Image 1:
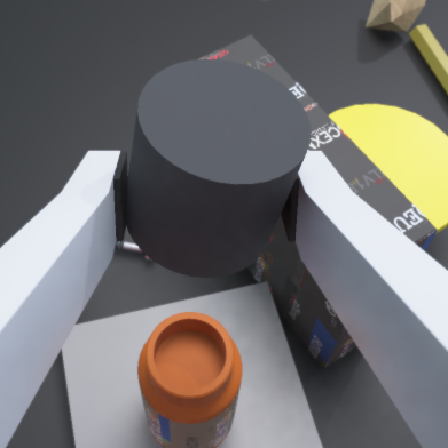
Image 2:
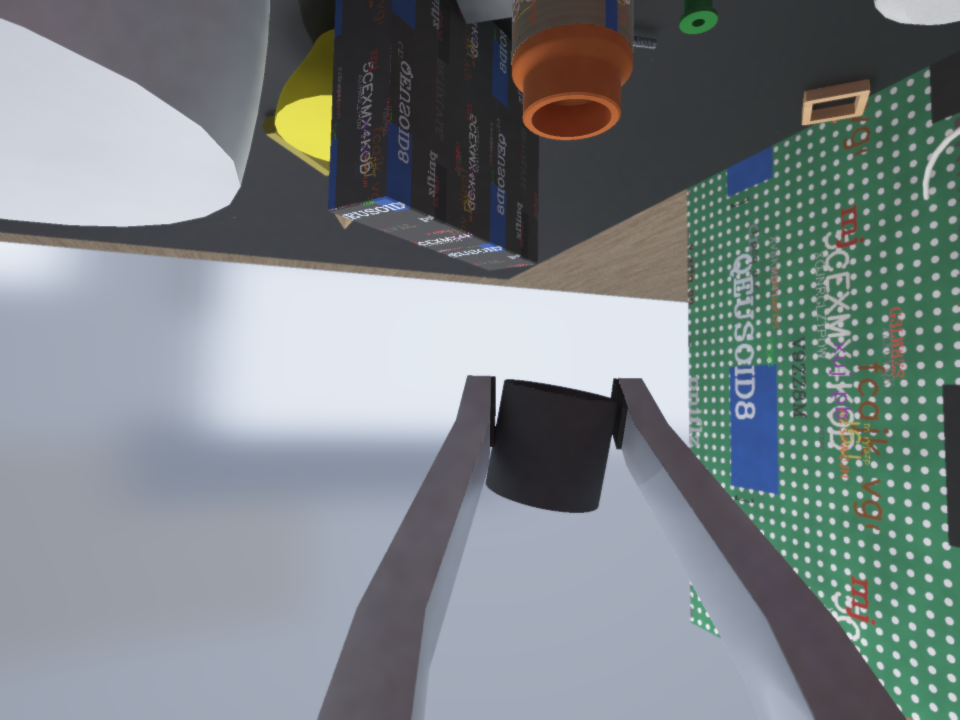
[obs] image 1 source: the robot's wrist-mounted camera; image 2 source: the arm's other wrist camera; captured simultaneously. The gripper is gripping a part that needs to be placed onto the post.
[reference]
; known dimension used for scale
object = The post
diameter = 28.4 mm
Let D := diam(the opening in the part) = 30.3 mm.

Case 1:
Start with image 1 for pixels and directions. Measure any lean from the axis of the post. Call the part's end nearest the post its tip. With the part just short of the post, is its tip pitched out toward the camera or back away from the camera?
Out toward the camera

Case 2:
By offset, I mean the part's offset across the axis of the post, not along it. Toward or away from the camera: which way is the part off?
Away from the camera

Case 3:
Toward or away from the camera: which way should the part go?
Toward the camera

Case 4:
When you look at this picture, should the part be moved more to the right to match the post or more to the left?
left
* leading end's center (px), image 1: (198, 214)
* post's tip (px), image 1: (189, 352)
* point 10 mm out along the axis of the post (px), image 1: (189, 341)
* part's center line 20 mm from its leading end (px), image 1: (214, 154)
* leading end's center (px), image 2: (560, 389)
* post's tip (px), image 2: (571, 119)
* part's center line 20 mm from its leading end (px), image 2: (548, 456)
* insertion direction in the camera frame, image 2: [0.02, -1.00, 0.07]
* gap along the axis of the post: 79.5 mm
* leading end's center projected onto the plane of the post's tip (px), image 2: (562, 125)
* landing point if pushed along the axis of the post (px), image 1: (196, 341)
